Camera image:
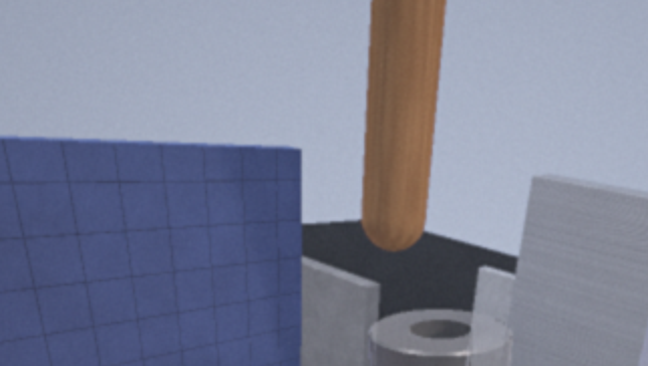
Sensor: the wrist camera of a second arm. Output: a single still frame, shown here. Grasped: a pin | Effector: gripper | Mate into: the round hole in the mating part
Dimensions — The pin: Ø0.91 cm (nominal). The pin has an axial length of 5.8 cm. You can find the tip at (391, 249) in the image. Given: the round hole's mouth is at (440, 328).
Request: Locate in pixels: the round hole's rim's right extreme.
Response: (472, 328)
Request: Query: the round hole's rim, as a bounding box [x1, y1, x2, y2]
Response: [409, 319, 472, 339]
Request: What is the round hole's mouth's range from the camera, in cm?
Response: 9.3 cm
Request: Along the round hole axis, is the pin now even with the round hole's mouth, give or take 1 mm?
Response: No
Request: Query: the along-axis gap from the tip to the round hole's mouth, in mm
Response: 11.1
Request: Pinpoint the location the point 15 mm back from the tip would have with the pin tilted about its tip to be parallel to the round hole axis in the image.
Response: (388, 131)
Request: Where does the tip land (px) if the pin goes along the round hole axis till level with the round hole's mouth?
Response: (393, 325)
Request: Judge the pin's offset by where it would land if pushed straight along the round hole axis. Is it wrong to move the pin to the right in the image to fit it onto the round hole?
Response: No
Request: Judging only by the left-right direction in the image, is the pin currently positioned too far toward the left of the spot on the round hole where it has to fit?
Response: Yes
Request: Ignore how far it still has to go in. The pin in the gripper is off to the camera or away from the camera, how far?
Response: Away from the camera, 1.9 mm.
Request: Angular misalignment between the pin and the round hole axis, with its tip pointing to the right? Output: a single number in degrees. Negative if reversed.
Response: -6
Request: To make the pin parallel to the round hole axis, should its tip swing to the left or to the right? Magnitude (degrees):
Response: 6° right
